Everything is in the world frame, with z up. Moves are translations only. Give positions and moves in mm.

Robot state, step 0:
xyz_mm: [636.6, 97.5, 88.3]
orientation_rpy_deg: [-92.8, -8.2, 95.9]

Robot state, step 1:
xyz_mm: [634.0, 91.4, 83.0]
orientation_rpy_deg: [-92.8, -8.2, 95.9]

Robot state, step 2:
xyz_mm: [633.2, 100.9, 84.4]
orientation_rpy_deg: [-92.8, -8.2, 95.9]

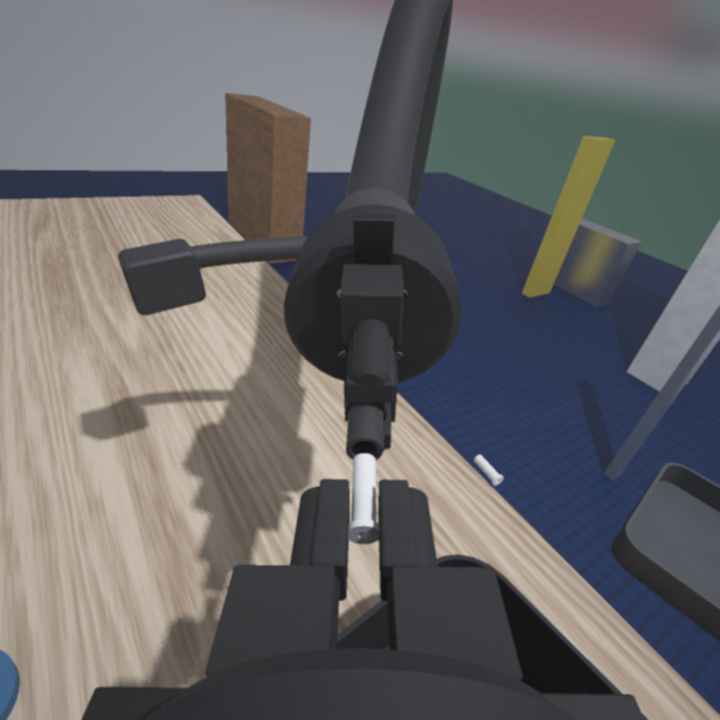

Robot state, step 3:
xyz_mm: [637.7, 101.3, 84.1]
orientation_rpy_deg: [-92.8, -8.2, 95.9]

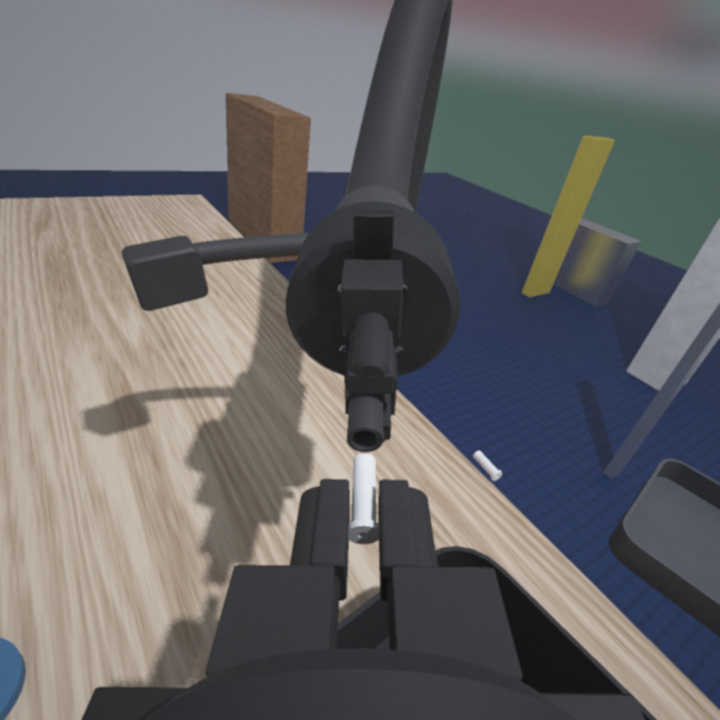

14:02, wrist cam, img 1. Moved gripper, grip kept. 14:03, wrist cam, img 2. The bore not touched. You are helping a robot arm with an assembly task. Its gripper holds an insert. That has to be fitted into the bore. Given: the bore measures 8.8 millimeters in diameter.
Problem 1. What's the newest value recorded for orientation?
[-92.8, -8.2, 95.9]
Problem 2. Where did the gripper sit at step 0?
[636.6, 97.5, 88.3]
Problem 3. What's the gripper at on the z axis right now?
84.1 mm
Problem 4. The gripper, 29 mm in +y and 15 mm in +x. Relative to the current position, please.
[15.0, 29.0, 0.0]
